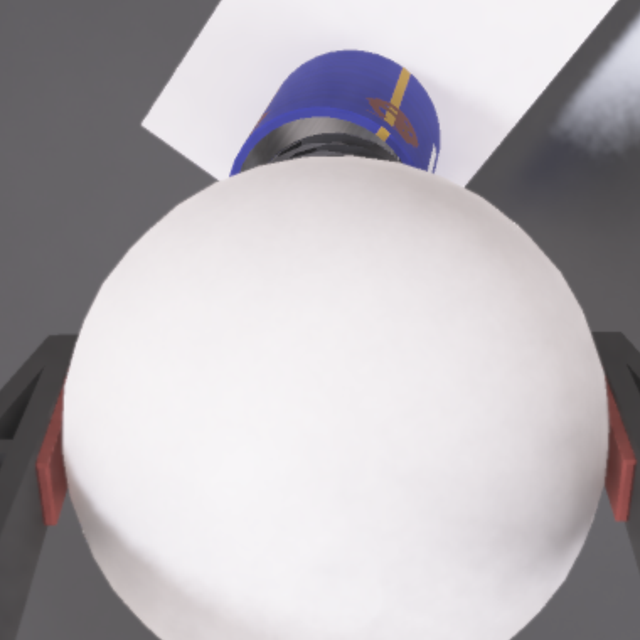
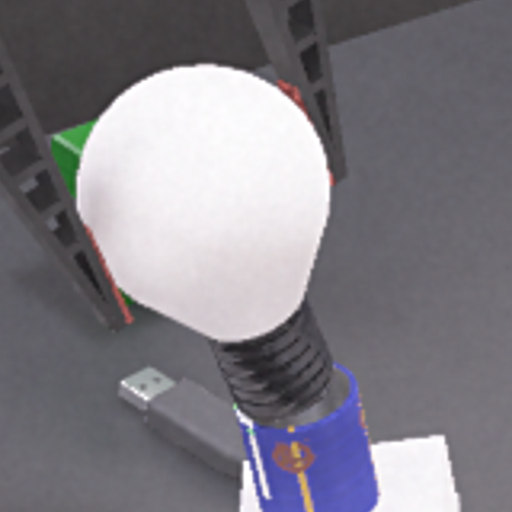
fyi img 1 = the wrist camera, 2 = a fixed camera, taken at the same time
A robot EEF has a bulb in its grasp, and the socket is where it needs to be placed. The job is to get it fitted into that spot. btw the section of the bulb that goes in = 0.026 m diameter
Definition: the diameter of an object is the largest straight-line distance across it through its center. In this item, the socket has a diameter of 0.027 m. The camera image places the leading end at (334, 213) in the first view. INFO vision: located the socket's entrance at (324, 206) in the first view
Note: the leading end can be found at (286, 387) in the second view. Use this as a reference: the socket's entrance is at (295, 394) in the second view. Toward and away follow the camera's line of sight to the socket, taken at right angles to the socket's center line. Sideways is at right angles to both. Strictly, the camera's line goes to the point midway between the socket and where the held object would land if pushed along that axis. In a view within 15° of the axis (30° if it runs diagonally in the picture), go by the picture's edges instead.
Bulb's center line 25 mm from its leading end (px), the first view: (335, 288)
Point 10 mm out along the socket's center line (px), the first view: (314, 231)
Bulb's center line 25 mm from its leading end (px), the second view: (252, 308)
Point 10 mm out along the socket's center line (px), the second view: (287, 360)
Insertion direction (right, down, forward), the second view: [0.25, 0.81, 0.54]
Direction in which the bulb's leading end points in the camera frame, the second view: [0.38, 0.74, 0.55]
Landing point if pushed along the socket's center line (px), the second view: (289, 398)
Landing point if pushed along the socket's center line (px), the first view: (337, 205)

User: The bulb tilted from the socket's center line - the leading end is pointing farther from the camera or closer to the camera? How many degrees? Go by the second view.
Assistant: 2 degrees farther

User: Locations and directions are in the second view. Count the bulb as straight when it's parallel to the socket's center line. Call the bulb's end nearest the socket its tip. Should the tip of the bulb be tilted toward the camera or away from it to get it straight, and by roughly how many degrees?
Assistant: Toward the camera, 2°

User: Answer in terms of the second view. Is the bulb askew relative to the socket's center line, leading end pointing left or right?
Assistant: Right

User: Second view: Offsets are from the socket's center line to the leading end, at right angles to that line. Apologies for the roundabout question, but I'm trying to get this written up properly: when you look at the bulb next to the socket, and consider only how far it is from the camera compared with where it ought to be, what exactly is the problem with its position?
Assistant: It's too close to the camera

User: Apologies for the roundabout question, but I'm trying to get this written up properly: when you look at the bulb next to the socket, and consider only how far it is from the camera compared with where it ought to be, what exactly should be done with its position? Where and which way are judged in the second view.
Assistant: Move it farther from the camera
